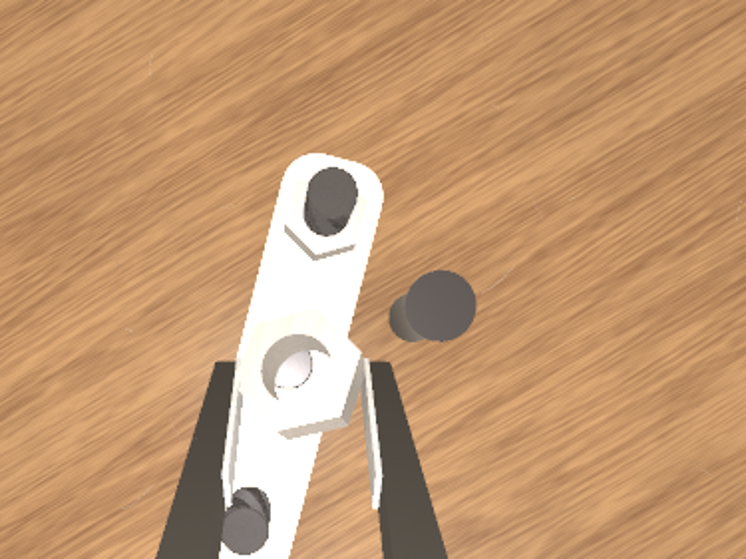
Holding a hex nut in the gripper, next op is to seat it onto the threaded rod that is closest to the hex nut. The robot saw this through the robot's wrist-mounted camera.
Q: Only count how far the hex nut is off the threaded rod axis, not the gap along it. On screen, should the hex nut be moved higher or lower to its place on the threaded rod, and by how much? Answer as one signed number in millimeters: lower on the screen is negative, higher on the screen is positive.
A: +5.1 mm

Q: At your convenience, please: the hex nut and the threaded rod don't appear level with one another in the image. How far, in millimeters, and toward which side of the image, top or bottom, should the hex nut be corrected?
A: Toward the top, 5.1 mm

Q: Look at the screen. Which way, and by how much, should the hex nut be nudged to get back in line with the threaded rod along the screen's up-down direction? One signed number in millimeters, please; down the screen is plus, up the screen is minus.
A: -5.1 mm

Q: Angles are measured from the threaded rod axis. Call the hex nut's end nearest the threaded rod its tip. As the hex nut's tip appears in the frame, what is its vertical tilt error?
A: Tip tilted down

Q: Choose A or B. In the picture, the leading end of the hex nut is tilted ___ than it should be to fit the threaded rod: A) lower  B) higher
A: A

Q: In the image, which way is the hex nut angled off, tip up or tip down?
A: Tip down

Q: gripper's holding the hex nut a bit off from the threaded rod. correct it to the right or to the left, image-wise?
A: to the left

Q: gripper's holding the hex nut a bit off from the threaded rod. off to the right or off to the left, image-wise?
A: to the right

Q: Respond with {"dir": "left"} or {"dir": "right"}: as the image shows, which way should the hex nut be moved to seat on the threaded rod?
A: {"dir": "left"}

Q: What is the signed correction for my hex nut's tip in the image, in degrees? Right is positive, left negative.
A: -13°

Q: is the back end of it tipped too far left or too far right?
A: left

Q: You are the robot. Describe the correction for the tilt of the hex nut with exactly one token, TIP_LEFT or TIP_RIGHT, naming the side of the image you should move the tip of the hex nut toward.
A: TIP_LEFT
